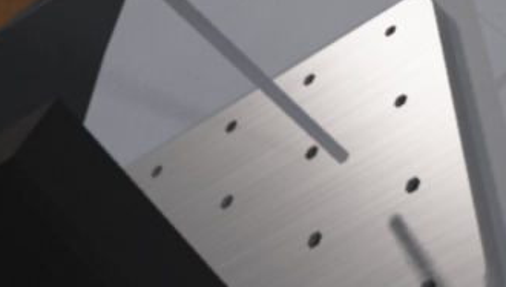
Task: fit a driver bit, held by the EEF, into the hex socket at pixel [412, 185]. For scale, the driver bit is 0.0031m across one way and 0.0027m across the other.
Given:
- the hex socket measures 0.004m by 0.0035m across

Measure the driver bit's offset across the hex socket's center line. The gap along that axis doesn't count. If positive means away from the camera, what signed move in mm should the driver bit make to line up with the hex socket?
-10 mm

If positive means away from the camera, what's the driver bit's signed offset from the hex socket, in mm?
+10 mm
